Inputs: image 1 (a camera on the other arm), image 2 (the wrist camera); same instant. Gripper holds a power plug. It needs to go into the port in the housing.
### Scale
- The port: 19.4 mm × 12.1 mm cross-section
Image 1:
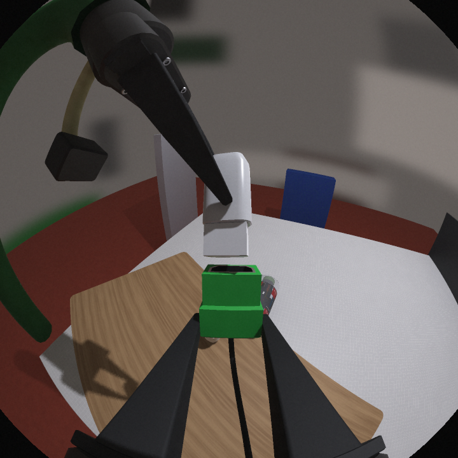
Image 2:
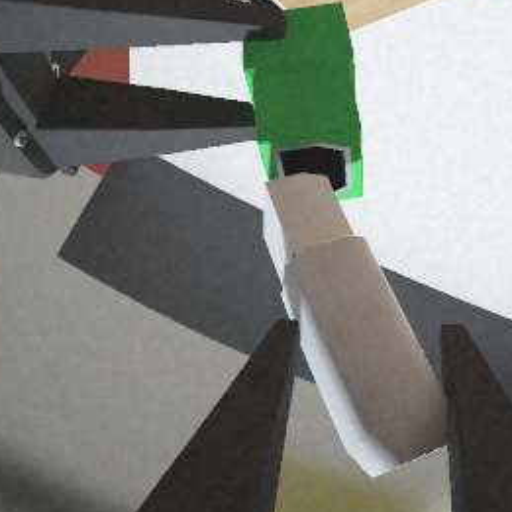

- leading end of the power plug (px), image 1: (227, 256)
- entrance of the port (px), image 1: (231, 268)
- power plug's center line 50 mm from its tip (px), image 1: (227, 161)
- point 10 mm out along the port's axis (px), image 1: (232, 248)
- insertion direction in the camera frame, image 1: [-0.01, 1.00, 0.02]
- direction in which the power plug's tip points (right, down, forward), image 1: [0.00, 0.98, -0.21]
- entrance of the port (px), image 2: (315, 173)
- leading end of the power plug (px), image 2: (293, 202)
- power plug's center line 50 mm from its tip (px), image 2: (406, 452)
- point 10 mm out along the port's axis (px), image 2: (322, 218)
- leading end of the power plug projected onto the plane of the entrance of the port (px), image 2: (289, 172)
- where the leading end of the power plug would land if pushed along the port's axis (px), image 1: (227, 271)
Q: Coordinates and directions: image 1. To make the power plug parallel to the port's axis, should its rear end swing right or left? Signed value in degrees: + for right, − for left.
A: 1
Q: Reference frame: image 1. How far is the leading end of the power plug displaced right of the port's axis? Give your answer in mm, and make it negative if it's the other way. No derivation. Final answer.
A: -2
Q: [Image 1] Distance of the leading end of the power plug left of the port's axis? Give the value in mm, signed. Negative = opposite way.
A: 2
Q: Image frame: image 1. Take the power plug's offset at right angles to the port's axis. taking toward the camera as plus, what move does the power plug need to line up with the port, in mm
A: -5 mm
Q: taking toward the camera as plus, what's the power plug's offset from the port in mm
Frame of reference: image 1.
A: +5 mm
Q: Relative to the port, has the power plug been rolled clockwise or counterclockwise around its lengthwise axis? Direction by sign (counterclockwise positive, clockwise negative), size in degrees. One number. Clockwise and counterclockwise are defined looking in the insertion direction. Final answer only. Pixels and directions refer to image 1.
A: -11
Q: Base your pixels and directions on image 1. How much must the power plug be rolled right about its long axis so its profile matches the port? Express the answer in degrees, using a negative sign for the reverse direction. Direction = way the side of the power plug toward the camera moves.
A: 11
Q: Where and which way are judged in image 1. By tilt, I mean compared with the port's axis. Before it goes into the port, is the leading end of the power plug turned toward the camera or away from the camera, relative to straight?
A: toward
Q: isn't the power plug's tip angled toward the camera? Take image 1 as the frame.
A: yes
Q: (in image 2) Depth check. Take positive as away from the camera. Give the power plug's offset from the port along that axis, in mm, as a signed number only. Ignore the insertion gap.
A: -2
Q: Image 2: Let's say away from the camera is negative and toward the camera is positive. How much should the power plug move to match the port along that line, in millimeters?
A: -2 mm
